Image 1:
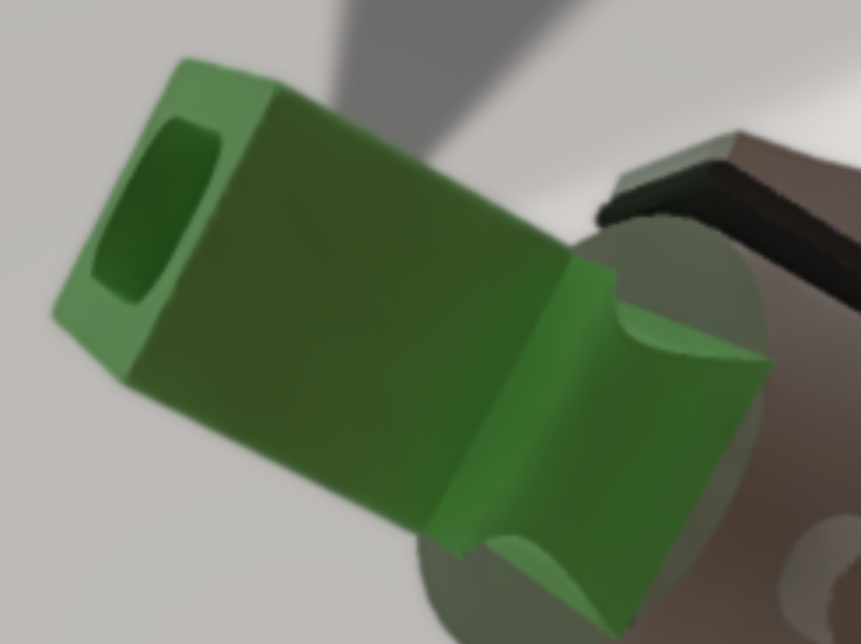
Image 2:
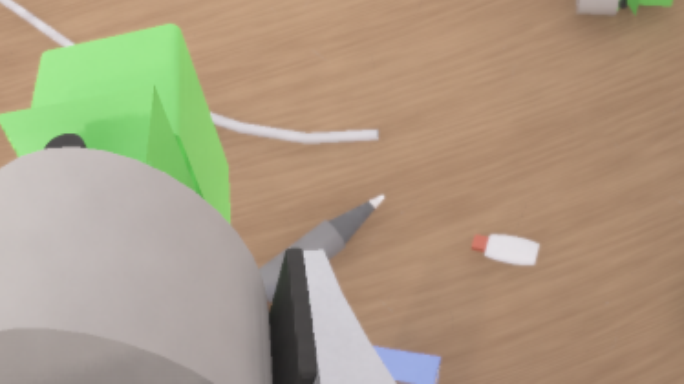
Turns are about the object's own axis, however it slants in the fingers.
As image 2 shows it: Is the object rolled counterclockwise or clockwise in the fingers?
counterclockwise
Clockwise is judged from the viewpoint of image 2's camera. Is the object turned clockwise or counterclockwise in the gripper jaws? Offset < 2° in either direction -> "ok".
counterclockwise
